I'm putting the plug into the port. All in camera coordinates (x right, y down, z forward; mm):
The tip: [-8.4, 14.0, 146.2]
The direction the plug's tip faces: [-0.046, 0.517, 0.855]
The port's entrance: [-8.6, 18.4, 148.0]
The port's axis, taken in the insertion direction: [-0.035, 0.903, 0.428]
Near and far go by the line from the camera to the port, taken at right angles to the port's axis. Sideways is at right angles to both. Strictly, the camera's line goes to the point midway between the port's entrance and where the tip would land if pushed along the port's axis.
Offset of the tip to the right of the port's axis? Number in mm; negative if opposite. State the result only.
0.0
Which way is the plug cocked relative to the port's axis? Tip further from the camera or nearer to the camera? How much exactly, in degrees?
further, 33°
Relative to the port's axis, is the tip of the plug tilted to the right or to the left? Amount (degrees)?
0°
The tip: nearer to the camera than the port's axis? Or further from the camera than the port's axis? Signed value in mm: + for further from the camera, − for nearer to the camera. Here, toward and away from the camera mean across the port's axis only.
+0.2
